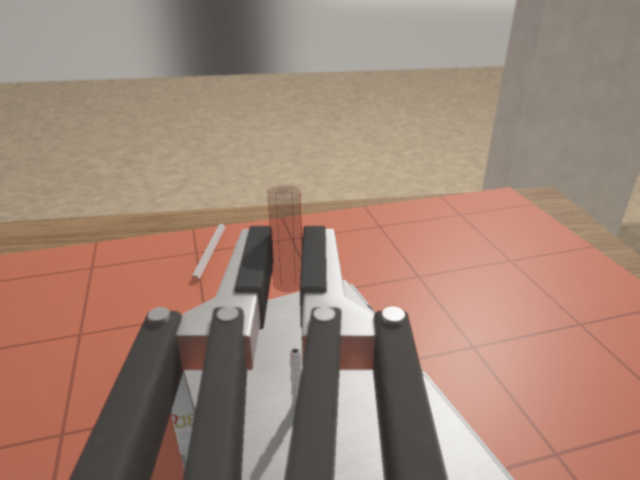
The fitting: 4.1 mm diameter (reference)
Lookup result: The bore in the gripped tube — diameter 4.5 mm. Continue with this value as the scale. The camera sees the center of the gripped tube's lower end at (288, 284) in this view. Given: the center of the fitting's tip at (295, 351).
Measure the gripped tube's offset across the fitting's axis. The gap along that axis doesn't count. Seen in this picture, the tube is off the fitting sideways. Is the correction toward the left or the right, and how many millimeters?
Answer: Toward the right, 1 mm
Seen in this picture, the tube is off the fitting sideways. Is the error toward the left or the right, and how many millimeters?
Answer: Toward the left, 1 mm
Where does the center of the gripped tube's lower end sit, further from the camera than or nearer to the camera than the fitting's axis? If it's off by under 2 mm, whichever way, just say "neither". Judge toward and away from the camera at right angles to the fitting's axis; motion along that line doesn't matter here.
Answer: neither
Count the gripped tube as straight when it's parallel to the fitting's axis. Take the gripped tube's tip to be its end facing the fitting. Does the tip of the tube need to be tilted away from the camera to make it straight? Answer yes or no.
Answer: yes
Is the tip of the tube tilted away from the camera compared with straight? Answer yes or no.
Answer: no
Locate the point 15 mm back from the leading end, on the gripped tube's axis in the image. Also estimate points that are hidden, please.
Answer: (286, 240)
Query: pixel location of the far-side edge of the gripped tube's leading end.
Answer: (288, 276)
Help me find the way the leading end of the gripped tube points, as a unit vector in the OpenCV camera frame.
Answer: [0.01, 0.88, 0.47]
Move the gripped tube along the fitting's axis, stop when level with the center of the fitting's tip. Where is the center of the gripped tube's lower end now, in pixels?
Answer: (291, 348)
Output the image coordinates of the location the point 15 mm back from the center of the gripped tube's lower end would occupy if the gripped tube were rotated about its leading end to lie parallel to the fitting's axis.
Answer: (286, 241)
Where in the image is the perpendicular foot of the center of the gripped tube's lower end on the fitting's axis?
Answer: (292, 286)
